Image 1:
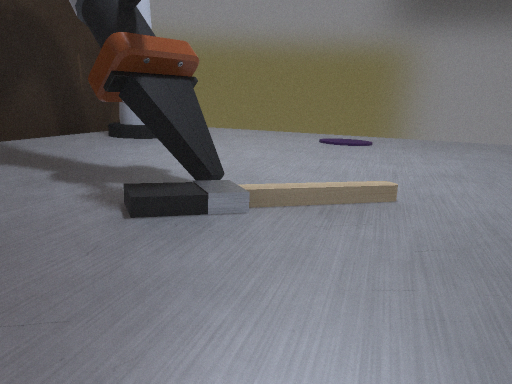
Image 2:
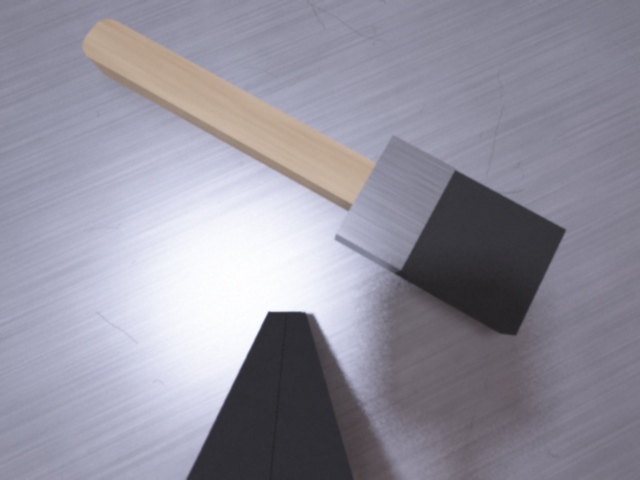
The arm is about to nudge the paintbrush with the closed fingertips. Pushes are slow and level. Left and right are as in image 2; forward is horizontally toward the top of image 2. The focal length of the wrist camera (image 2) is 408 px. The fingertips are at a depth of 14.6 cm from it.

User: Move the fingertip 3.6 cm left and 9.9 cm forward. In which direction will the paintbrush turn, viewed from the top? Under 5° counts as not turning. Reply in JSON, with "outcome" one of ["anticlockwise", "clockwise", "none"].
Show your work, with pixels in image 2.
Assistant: The push goes from [287, 323] to [201, 69].
In image 2, it goes mostly up.
The center of mass is at [349, 180].
The push's line passes left of the center of mass.
Pushing up, left of the center of mass, turns it clockwise.
Answer: {"outcome": "clockwise"}
